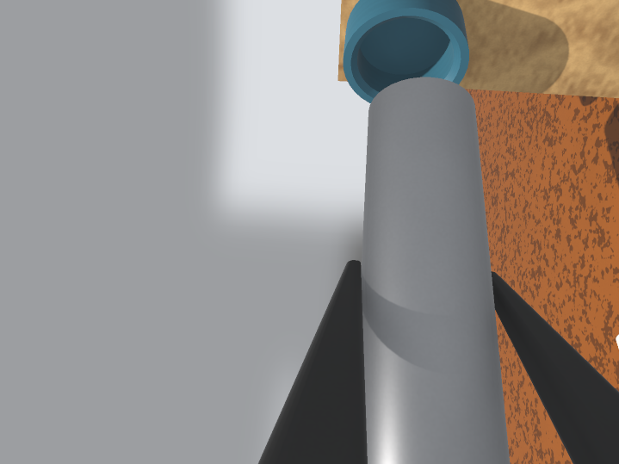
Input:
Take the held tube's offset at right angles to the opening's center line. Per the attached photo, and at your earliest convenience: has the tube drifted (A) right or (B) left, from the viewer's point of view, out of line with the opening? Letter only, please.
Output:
A
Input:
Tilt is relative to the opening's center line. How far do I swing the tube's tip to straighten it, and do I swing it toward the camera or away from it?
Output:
8°, away from the camera
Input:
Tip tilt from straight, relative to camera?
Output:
8° toward the camera.
